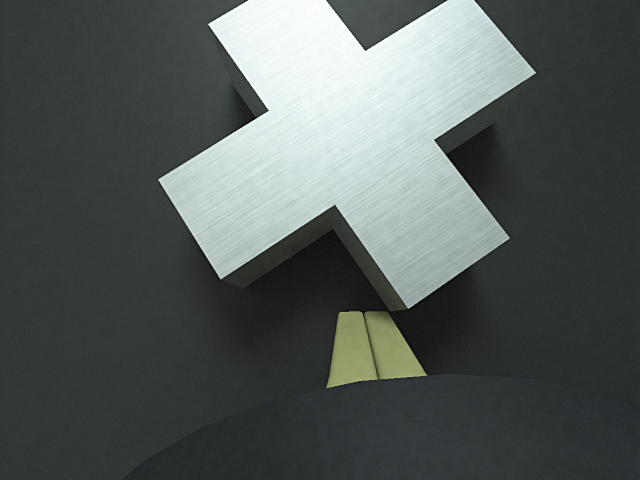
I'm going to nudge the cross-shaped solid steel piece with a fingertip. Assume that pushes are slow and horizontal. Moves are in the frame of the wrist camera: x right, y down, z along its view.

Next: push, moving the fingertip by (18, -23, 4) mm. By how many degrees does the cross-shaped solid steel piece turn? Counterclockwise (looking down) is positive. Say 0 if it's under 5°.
23

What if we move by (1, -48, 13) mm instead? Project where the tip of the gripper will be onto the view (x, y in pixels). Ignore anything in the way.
(361, 153)

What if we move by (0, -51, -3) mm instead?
(363, 128)

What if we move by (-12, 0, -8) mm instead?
(317, 328)
